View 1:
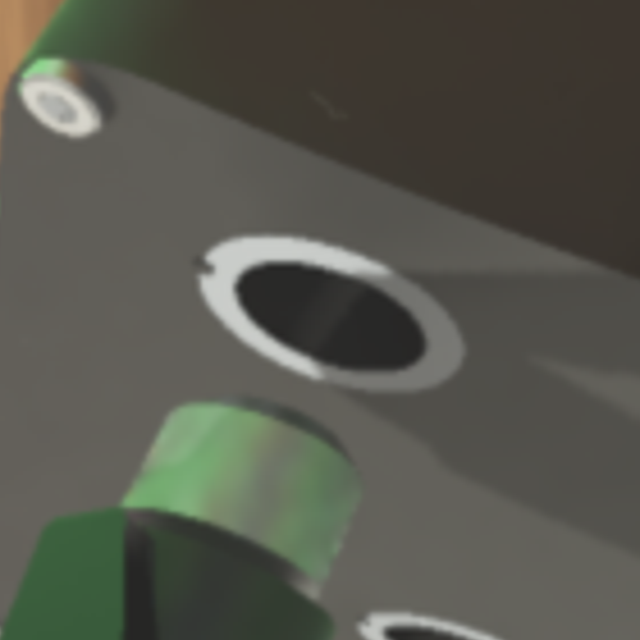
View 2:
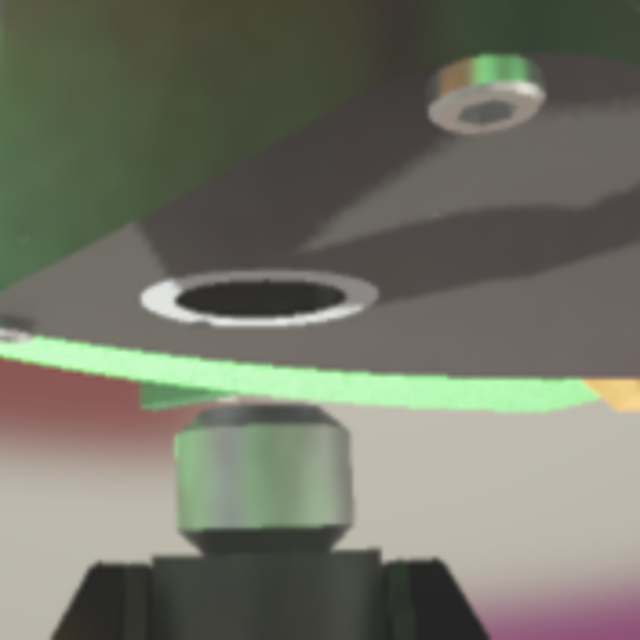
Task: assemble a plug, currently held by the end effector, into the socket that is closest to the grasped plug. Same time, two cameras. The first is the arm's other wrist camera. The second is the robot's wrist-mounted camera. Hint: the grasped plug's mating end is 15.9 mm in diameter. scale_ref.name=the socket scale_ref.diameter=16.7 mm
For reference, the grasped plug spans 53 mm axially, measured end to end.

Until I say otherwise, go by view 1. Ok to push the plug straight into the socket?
Yes. It's lined up and straight, so push it straight in.

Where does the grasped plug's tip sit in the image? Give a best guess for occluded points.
(276, 432)

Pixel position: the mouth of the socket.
(329, 319)

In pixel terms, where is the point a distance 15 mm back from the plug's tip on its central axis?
(196, 596)

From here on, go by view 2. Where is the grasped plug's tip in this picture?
(262, 411)

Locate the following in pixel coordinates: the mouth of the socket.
(260, 300)

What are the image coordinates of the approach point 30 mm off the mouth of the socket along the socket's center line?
(265, 603)

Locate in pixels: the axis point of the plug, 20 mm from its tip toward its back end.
(268, 616)

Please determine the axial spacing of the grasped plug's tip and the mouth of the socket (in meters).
0.0112 m

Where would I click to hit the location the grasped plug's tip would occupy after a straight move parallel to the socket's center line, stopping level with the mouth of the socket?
(259, 300)

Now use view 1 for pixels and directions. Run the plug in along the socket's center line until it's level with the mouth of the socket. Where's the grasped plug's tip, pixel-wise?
(328, 319)
